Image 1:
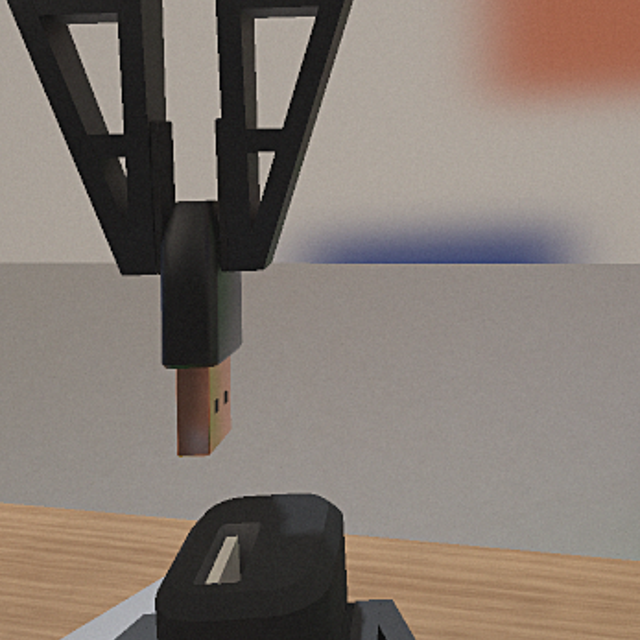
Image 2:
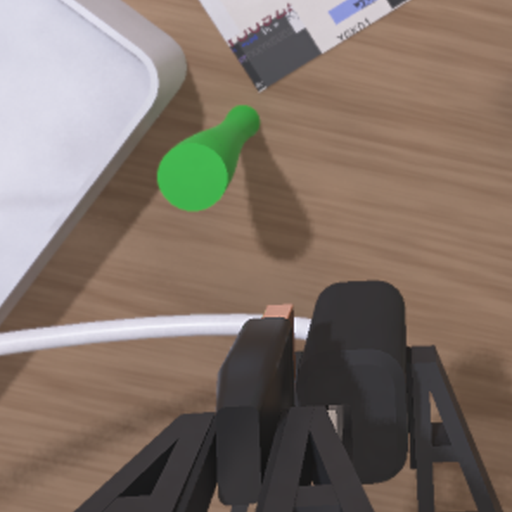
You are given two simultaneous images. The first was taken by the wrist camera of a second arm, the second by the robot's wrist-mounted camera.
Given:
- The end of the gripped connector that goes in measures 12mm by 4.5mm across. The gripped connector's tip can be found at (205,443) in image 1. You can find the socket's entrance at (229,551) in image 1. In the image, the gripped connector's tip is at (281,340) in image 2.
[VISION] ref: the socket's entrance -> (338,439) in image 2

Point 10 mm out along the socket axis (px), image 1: (224,466)
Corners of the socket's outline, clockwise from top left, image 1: (221,524), (262,522), (239,582), (192,585)
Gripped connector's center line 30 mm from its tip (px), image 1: (202,229)
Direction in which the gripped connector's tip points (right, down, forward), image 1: [0.03, 1.00, -0.07]
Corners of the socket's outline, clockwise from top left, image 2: (321,405), (350,404), (354,472), (325,474)
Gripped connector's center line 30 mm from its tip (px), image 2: (245,437)
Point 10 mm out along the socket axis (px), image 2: (332,479)
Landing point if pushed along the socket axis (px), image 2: (285,327)
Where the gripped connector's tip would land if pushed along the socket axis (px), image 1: (207,474)

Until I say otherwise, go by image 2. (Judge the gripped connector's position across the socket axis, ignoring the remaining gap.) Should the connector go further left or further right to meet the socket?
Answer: right

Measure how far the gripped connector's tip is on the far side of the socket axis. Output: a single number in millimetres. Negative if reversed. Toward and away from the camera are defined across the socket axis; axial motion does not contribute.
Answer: -18

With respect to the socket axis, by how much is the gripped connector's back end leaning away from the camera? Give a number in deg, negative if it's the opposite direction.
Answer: -7

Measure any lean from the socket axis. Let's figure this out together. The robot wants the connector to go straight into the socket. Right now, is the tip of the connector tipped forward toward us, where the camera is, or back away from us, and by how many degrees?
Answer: Back away from us, 7 degrees.
